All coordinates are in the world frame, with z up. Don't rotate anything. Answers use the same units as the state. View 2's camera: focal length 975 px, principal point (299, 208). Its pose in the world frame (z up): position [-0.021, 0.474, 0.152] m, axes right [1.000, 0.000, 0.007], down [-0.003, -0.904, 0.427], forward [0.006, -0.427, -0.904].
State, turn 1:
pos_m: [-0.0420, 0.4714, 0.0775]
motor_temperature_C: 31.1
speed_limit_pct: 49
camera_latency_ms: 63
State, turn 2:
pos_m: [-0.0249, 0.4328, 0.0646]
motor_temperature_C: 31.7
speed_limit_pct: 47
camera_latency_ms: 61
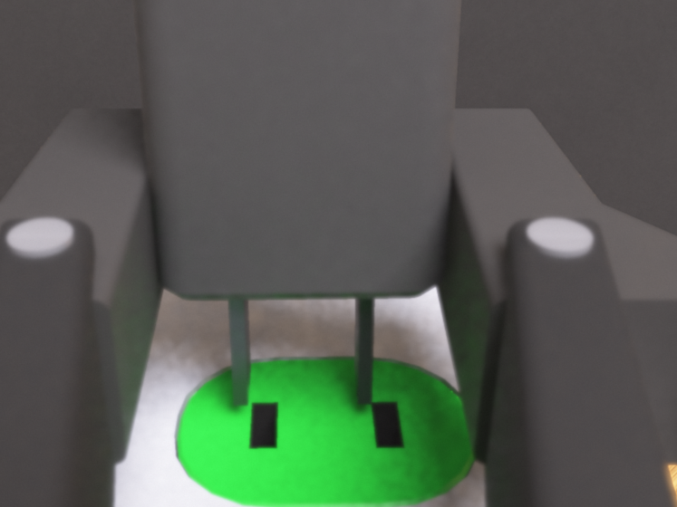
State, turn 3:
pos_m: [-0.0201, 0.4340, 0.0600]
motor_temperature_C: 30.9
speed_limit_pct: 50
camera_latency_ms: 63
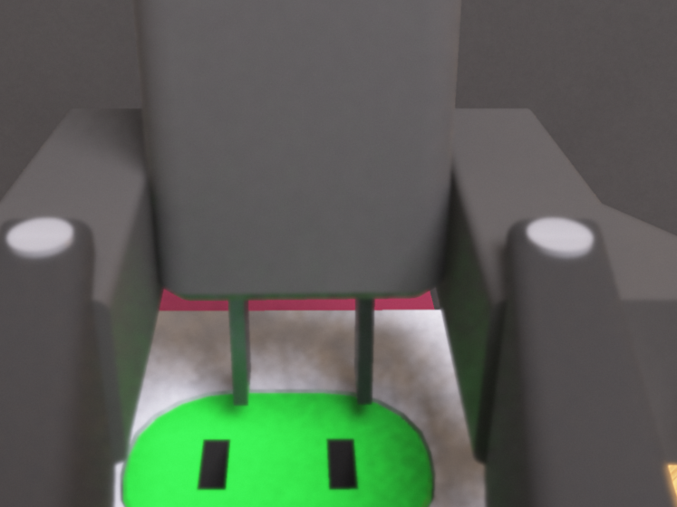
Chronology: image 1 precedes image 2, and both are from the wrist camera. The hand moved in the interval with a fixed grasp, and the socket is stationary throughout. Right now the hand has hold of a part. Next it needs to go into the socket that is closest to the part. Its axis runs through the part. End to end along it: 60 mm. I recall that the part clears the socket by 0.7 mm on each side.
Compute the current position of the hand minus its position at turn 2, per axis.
[0.0048, 0.0012, -0.0046]
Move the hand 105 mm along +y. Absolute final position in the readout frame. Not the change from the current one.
[-0.0201, 0.5390, 0.0600]
